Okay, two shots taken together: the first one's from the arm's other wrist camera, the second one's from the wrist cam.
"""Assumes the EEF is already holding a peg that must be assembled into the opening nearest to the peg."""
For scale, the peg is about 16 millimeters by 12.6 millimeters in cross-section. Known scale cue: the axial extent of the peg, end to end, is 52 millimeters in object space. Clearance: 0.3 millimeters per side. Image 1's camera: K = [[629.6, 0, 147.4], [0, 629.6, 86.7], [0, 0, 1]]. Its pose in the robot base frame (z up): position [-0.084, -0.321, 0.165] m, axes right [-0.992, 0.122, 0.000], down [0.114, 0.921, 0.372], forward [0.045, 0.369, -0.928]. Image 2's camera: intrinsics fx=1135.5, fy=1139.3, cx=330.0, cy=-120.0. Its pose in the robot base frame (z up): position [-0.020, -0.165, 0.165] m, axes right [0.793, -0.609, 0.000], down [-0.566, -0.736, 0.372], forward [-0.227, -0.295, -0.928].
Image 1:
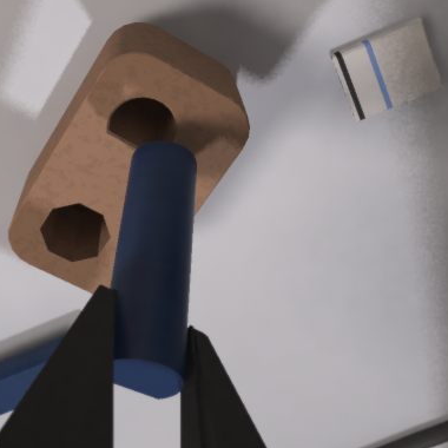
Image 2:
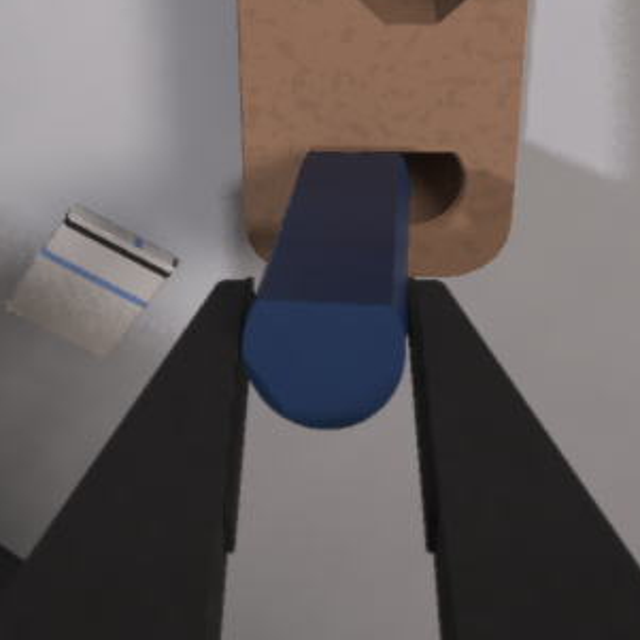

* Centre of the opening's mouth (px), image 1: [142, 129]
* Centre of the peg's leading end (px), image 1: [163, 163]
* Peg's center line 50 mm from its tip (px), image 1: [141, 367]
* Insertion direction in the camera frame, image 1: [0.00, -0.37, 0.93]
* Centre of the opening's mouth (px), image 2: [406, 182]
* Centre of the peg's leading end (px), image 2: [354, 184]
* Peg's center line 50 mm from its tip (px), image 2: [325, 338]
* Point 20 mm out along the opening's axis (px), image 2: [416, 276]
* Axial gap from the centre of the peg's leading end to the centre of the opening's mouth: 5 mm
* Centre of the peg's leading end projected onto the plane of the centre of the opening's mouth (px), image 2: [353, 163]
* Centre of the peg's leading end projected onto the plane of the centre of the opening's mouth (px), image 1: [163, 154]

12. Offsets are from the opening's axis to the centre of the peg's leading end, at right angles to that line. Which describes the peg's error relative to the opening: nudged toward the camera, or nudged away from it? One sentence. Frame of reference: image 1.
It's nudged away from the camera.

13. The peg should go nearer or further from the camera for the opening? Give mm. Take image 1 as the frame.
Nearer, 7 mm.

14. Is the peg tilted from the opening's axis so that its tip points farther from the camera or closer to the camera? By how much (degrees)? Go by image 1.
Closer, 19°

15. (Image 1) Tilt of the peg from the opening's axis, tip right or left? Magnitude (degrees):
Right, 6°

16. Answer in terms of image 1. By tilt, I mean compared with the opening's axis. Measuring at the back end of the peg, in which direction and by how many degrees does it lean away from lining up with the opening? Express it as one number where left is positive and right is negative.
+6°

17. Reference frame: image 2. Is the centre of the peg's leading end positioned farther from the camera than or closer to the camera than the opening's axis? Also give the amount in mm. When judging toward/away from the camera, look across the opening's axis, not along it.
Closer, 4 mm

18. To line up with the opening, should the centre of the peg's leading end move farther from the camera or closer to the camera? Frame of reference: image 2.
Farther
